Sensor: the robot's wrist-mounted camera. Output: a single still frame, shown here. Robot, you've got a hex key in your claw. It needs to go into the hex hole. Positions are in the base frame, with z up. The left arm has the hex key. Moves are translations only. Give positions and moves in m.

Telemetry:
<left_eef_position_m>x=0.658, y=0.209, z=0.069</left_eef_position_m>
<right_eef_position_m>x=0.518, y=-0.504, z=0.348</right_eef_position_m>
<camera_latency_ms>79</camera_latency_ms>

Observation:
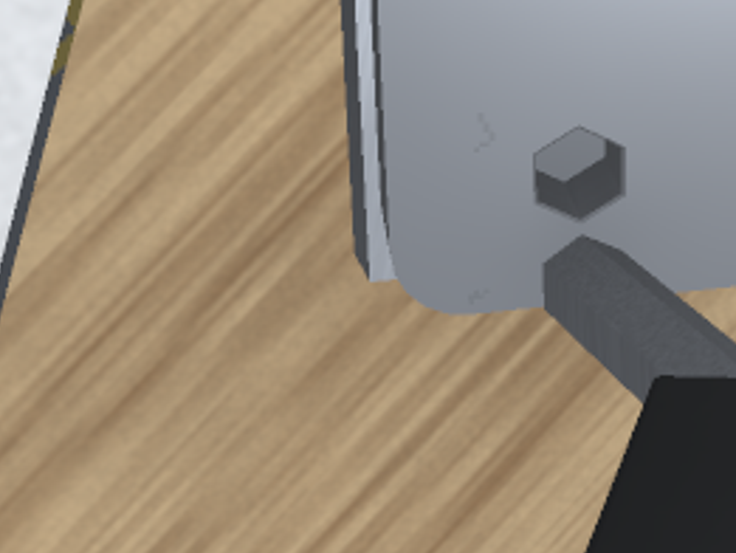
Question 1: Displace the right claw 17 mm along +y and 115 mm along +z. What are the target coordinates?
x=0.518, y=-0.487, z=0.463
